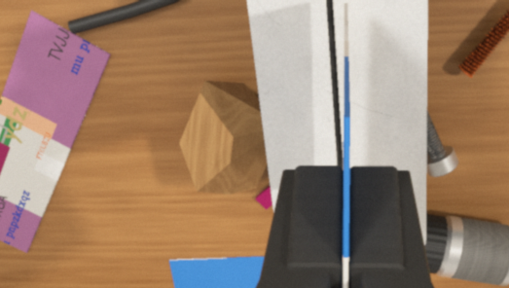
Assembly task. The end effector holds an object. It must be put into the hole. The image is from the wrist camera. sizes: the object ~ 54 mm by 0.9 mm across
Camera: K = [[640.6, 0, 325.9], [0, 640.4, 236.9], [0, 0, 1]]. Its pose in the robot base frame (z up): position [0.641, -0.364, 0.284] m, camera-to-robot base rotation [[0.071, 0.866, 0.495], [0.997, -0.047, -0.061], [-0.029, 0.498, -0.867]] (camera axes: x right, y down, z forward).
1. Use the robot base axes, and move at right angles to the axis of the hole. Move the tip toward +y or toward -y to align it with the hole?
-y
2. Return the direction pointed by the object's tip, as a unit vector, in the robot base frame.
[-0.01, 0.00, -1.00]
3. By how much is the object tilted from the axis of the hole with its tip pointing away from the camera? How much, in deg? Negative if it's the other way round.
0
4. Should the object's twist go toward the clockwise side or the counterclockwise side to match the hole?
counterclockwise
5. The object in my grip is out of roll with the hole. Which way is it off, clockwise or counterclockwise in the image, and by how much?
Clockwise, by 4°.
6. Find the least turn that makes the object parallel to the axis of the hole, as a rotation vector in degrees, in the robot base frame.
[0, 0, 0]
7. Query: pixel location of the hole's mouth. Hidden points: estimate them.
(335, 88)
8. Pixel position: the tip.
(345, 104)
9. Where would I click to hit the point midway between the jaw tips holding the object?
(345, 202)
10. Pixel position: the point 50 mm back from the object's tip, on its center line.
(345, 181)
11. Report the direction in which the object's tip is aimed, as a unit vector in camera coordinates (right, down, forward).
[0.02, -0.51, 0.86]
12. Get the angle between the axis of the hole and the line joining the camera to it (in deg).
17°
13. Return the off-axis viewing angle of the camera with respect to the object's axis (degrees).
19°
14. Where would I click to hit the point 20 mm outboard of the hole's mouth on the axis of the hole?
(333, 110)
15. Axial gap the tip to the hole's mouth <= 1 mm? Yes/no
No
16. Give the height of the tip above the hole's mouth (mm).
13.9 mm
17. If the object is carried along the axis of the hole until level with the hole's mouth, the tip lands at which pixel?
(345, 89)
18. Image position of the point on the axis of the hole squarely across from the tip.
(334, 103)
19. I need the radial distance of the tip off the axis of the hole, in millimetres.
3.0 mm
